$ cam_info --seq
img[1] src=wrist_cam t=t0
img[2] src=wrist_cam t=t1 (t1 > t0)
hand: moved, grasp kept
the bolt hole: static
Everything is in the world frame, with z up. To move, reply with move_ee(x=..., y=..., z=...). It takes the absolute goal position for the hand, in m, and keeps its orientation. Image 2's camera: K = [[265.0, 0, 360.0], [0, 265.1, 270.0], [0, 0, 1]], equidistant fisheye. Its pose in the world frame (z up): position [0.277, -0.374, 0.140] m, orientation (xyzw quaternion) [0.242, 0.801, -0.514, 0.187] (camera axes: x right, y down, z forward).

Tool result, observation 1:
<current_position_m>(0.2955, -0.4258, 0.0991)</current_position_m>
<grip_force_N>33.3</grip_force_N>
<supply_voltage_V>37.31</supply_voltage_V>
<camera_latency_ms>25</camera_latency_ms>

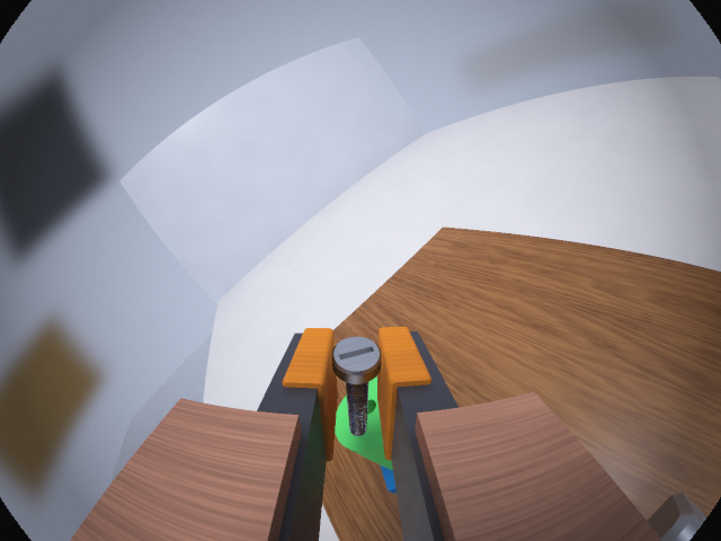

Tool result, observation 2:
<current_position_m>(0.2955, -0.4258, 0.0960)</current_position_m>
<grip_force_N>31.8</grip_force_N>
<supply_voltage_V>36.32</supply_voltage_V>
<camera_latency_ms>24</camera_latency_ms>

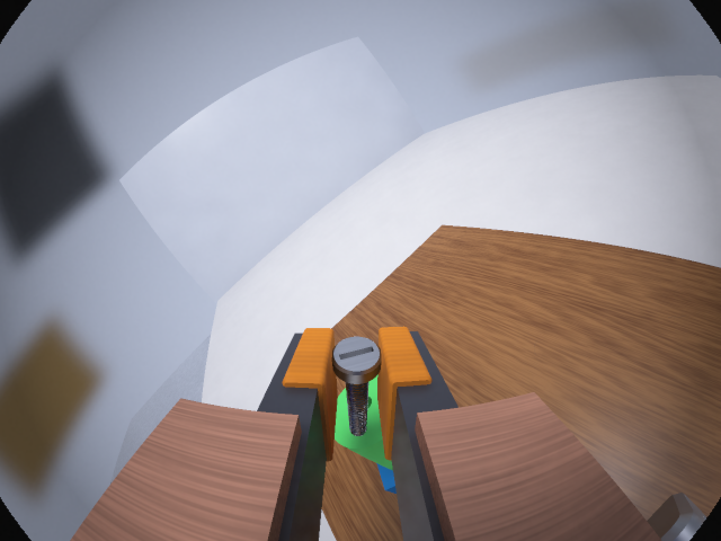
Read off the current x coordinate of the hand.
0.2955
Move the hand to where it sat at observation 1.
move_ee(x=0.2955, y=-0.4258, z=0.0991)
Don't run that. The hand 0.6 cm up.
move_ee(x=0.2955, y=-0.4258, z=0.1020)
